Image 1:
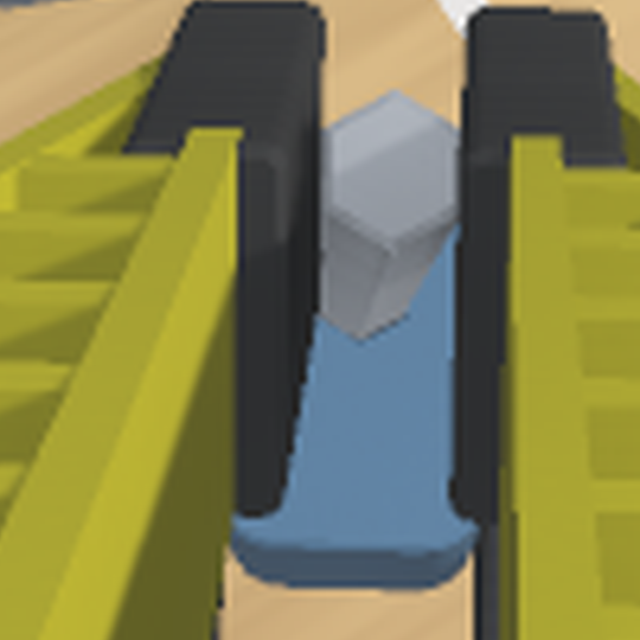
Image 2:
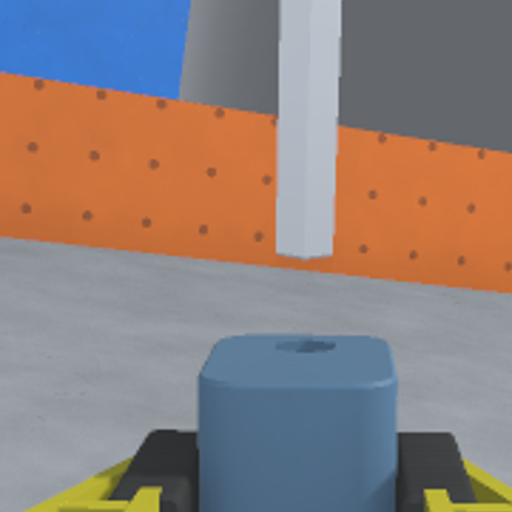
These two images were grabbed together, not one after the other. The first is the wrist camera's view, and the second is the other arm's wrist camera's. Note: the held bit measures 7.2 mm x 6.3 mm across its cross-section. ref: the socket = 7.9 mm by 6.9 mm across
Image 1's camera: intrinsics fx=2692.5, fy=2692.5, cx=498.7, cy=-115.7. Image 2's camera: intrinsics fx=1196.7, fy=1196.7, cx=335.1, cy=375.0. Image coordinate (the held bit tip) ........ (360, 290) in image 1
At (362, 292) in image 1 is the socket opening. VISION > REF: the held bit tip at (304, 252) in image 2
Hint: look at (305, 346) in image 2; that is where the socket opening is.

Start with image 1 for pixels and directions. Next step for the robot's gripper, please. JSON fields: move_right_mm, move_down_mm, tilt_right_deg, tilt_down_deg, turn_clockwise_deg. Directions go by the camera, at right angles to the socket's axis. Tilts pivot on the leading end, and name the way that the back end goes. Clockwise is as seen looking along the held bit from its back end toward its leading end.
{"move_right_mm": 0.1, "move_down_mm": -2.4, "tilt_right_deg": -2, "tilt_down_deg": -9, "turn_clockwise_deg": 1}
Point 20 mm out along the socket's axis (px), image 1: (361, 228)
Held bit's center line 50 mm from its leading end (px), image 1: (377, 228)
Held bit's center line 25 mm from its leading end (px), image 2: (310, 19)
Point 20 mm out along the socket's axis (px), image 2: (305, 170)
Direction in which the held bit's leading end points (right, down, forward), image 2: [-0.04, 0.93, 0.36]
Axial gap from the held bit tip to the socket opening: 11.1 mm
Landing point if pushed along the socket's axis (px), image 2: (304, 350)
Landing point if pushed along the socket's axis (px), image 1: (360, 323)
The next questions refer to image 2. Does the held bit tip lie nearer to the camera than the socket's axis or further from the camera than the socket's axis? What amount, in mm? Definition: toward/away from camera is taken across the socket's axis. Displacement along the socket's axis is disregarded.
Nearer, 2.4 mm
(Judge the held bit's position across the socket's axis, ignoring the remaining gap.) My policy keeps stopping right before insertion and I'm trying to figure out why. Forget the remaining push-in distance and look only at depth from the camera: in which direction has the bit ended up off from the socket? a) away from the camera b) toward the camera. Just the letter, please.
b
